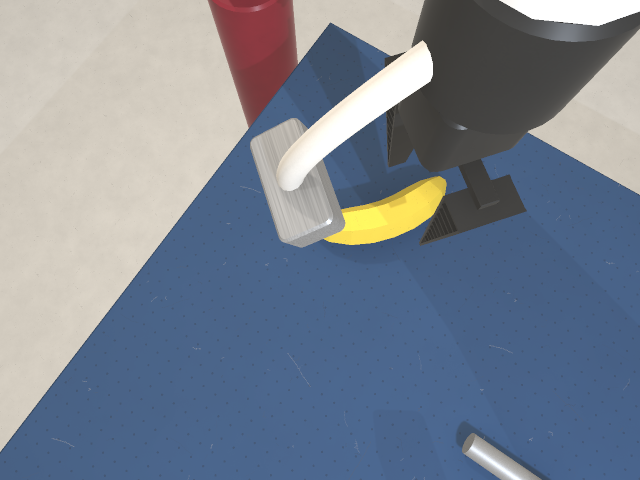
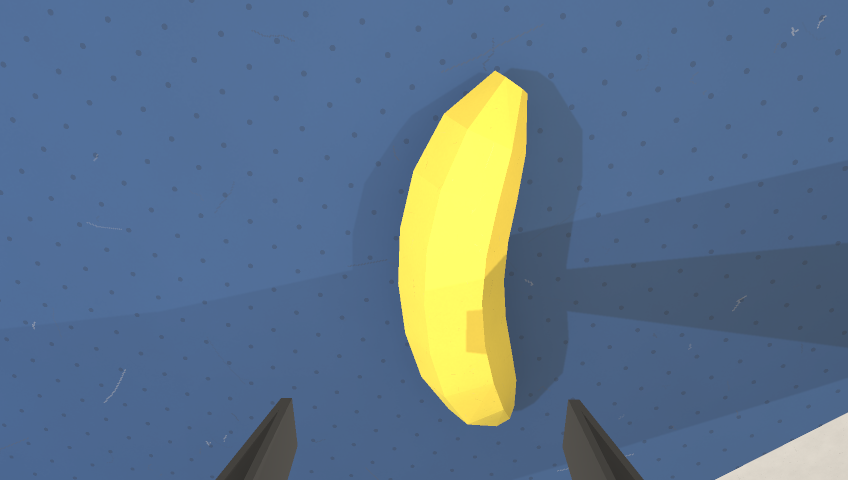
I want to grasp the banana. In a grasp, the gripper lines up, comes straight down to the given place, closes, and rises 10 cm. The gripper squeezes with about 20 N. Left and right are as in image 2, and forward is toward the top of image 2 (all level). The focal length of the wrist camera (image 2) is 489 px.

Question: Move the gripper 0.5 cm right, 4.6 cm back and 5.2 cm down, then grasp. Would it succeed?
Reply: No

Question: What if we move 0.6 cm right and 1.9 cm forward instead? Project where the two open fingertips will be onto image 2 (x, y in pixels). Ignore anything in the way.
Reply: (314, 352) and (602, 353)
